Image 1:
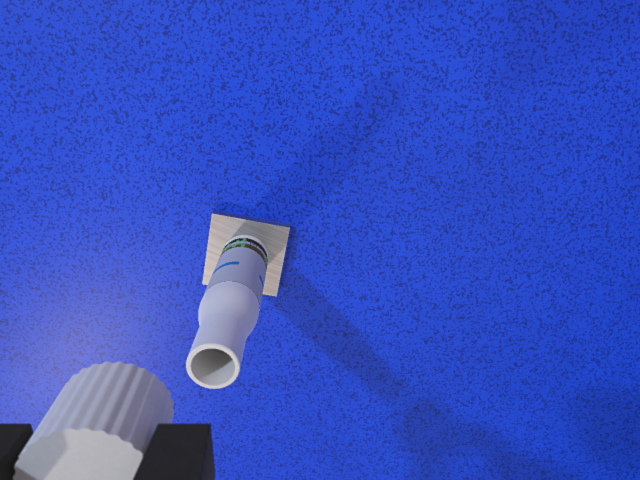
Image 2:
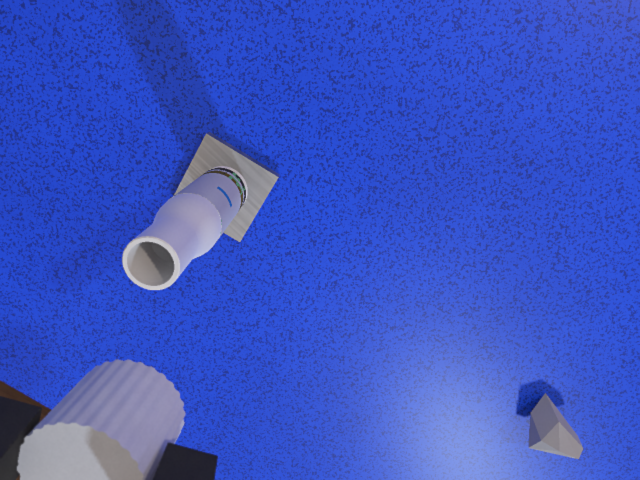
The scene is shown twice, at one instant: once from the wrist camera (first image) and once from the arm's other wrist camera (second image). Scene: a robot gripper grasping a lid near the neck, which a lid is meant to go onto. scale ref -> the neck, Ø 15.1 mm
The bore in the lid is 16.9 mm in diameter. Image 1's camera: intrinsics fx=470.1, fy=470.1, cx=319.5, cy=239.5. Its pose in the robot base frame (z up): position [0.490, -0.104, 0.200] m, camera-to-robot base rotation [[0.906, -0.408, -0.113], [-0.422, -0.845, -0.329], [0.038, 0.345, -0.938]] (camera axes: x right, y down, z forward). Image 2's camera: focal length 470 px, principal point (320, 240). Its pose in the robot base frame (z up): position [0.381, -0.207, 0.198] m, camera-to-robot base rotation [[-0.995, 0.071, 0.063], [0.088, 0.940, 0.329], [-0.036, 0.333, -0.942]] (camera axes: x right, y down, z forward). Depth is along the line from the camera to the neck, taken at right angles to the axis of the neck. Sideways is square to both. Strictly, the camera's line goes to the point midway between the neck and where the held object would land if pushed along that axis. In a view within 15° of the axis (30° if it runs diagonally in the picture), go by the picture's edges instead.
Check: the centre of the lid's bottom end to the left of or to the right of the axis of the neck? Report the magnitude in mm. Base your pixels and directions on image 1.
16.9 mm left

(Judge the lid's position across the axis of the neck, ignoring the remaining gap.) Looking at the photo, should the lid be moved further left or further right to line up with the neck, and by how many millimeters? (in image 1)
Further right, 16.9 mm

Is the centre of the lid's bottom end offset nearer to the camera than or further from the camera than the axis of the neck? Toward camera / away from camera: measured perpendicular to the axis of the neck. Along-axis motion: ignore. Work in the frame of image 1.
nearer

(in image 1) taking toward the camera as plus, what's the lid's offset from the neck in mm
+8.0 mm
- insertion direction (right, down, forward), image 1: [-0.04, -0.35, 0.94]
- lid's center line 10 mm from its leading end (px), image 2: (106, 442)
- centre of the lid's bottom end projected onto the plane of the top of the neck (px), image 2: (182, 324)
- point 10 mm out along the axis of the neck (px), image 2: (134, 280)
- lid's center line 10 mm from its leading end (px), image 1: (101, 444)
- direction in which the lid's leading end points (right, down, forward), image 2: [0.09, -0.31, 0.95]
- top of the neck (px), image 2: (150, 264)
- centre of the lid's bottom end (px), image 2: (131, 407)
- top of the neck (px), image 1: (212, 367)
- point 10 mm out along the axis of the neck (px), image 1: (206, 390)
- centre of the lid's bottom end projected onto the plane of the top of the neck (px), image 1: (163, 323)
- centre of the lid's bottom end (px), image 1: (117, 407)

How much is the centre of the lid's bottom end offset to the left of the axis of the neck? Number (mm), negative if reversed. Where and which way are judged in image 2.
-16.2

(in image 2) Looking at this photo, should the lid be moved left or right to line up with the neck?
It should be moved left.

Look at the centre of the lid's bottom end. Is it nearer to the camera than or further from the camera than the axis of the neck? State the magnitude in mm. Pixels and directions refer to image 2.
9.4 mm further
